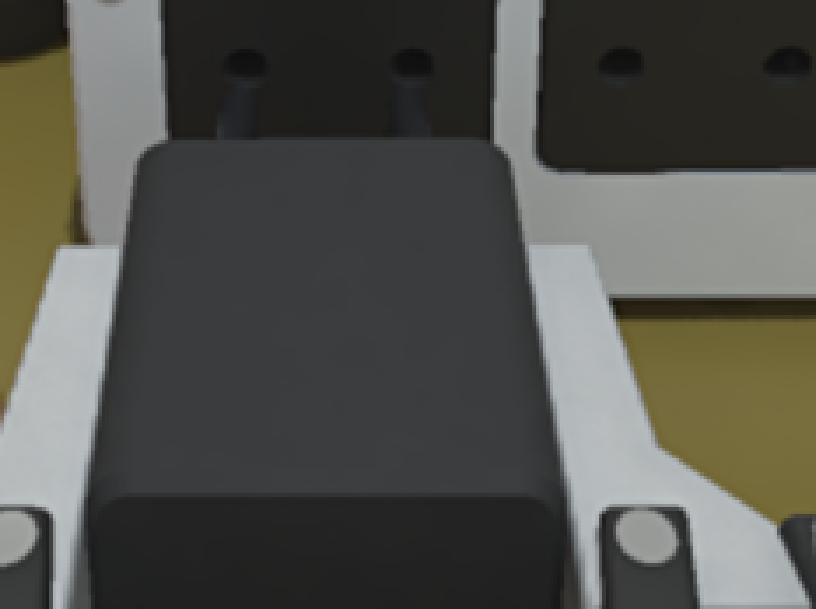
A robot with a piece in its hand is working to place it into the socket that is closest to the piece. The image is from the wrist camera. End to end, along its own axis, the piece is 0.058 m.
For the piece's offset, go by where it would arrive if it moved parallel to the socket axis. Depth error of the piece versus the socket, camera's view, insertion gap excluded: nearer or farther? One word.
farther
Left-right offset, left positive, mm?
0.7 mm
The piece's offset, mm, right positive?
-0.7 mm
